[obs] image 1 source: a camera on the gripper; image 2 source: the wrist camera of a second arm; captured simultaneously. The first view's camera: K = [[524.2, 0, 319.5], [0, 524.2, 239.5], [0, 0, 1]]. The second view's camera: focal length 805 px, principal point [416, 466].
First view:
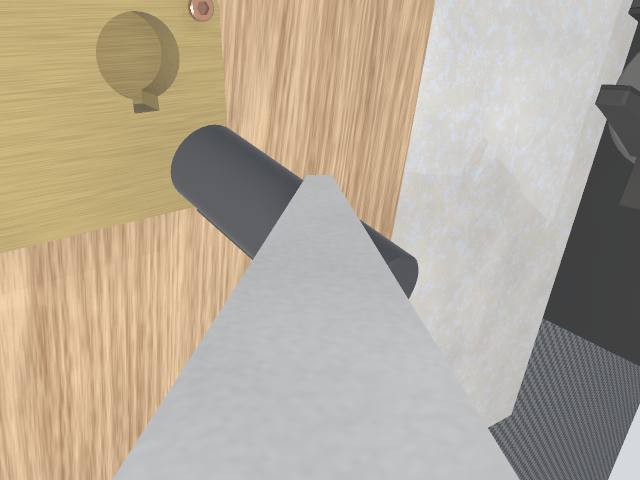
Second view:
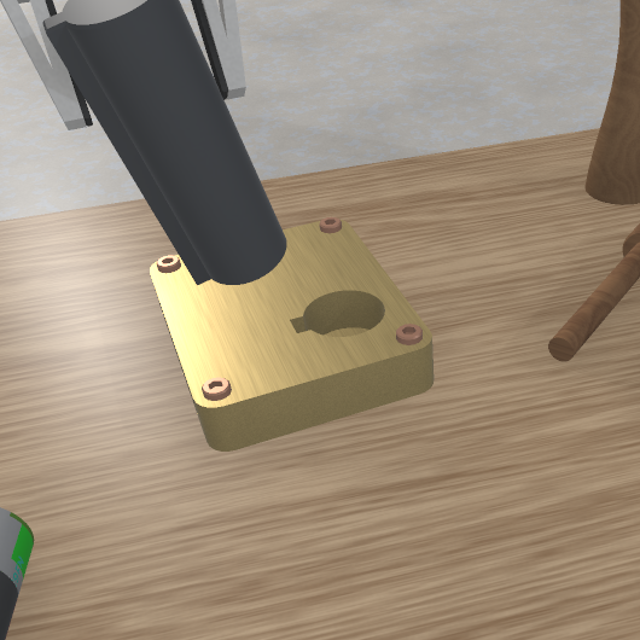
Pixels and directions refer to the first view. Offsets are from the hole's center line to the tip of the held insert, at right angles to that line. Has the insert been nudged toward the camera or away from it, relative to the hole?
Away from it

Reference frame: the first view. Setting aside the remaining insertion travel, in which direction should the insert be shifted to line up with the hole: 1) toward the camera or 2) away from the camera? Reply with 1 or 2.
1

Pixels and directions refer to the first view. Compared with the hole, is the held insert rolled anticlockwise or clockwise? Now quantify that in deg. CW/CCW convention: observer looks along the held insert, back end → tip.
0.0°

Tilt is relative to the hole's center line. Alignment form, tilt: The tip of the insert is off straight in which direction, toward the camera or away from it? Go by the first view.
The tip is off straight by 11.8° toward the camera.

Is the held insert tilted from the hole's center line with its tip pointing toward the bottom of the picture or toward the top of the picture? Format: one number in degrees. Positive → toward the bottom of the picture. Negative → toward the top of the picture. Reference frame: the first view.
-9.0
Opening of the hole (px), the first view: [139, 57]
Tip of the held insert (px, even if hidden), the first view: [206, 162]
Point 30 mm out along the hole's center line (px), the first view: [194, 71]
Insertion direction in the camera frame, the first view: [-0.61, -0.35, 0.71]
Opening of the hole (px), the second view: [344, 312]
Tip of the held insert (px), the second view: [246, 255]
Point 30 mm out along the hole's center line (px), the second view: [329, 199]
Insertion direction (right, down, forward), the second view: [0.05, 0.71, 0.70]
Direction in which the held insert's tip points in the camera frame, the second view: [0.22, 0.55, 0.81]
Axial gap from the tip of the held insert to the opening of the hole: 24 mm
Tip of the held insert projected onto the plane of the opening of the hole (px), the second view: [265, 343]
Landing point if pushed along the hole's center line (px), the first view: [165, 140]

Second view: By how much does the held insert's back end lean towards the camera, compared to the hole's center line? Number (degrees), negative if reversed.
8.9

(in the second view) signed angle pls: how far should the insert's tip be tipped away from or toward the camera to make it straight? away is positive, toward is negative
-8.9°
